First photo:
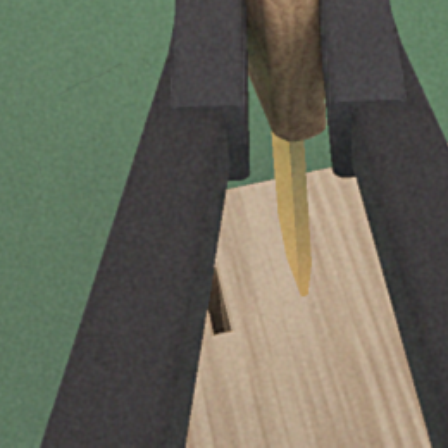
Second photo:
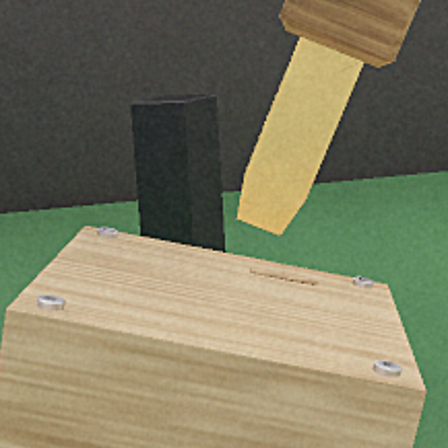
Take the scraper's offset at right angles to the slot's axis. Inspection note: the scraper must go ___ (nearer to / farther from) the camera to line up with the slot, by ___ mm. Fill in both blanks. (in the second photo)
Farther from, 13.4 mm
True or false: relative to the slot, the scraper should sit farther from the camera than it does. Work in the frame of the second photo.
True
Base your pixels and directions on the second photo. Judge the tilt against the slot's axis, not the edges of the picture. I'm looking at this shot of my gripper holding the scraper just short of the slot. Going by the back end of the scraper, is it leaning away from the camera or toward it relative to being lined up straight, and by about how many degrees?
Toward the camera, 2°
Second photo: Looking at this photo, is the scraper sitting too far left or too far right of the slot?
It's sitting too far left.
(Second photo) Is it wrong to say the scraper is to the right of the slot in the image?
Yes
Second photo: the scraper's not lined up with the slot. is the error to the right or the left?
to the left
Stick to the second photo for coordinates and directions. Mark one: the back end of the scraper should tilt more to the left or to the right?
left
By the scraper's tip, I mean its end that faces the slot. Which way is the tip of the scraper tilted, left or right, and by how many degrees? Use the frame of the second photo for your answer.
Left, 11 degrees
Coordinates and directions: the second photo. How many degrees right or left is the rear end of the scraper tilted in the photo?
11° right.
